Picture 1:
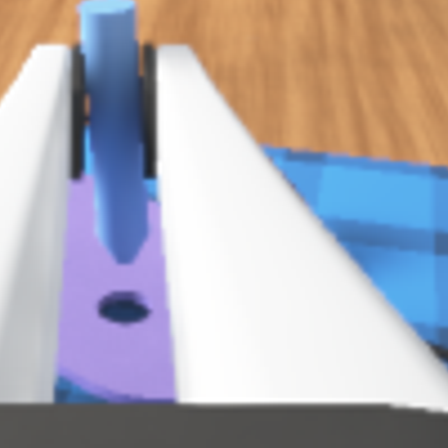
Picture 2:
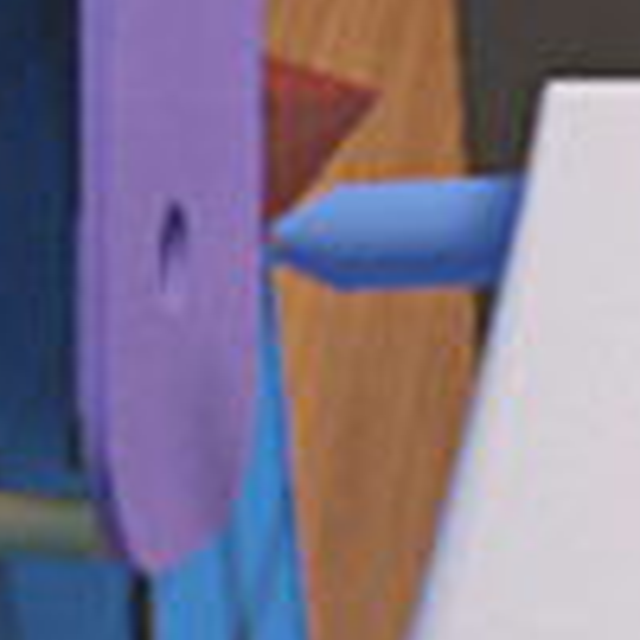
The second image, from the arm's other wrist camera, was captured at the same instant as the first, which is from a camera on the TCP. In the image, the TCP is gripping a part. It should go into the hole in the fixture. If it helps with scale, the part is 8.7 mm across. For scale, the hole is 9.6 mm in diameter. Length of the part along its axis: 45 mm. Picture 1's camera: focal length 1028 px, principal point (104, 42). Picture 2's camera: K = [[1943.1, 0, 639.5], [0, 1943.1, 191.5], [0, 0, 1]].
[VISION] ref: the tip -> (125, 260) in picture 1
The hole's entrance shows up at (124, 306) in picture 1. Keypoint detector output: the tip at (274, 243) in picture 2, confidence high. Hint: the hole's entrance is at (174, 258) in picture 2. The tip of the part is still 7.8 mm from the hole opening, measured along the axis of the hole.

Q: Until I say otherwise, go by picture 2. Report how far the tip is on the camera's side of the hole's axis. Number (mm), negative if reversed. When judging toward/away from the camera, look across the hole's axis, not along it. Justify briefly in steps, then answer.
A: Picture 2: tip at (274, 243), hole at (174, 258)
Picture 1: tip at (125, 260), hole at (124, 306)
Let g be the gap along the axis, d the offset away from picture 2's camera, and s the offset downward in picture 2
s ≈ -1.3 mm
In picture 2 it looks 7.9 mm out along the axis: 0.97 g + 0.25 d = 7.9
In picture 1 it looks 0.1 mm across the axis (right is positive): 0.68 d + 0.73 s = 0.1
Solving: g = 7.7 mm, d = 1.5 mm
Final answer: -1.5
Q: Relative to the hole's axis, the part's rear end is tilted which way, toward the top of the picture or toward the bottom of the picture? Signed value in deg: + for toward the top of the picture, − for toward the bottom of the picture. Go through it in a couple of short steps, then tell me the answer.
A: Tip at (274, 243)
10 mm back along its center line: (396, 237)
If it were straight, that would be at (397, 245)
The difference has a component of 7.9 px toward the top of the picture
At about 12.32 px/mm, that's 7.9 / 12.32 = 0.6 mm
Its rear end leans asin(0.6 / 10) = 3° that way, so its tip points toward the bottom of the picture
Final answer: 3
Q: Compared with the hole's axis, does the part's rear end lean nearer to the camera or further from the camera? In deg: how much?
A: 1° nearer
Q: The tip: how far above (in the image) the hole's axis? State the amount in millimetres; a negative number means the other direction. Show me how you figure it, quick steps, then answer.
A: Tip at (274, 243), hole at (174, 258)
Gap along the axis ≈ 7.8 mm
Pushed straight in, it lands at (179, 242)
Its miss has a component of 16.5 px toward the top of the picture
Scale that way ≈ 12.34 px/mm
Offset = 16.5 / 12.34 = 1.3 mm
Final answer: 1.3
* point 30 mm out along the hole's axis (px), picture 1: (124, 146)
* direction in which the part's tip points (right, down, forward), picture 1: [0.07, 0.94, 0.32]
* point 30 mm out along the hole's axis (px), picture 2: (546, 263)
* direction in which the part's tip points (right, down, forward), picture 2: [-1.00, 0.05, 0.04]
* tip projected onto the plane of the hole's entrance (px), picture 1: (125, 299)
